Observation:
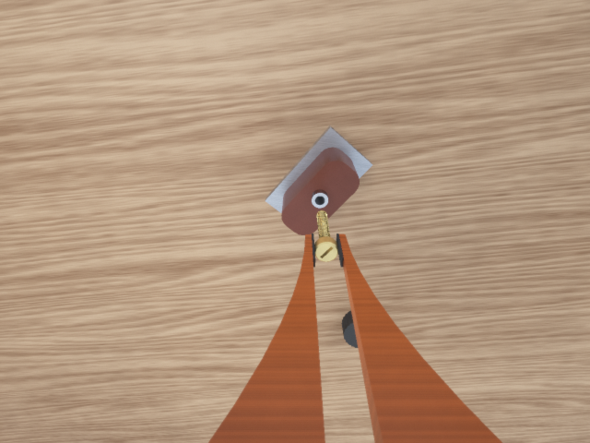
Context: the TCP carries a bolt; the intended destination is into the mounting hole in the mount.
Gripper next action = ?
It's lined up and straight, so guide it straight in.
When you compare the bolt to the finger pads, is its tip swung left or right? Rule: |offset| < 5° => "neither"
neither
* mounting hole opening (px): (320, 200)
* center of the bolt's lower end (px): (321, 214)
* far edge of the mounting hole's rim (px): (320, 205)
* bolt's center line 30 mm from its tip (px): (325, 243)
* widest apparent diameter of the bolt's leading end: 10 px
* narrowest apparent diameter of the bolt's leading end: 9 px
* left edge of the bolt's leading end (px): (316, 215)
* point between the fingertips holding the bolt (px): (324, 237)
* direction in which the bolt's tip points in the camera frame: [0.01, -0.49, 0.87]
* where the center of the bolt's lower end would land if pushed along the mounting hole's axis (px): (320, 200)
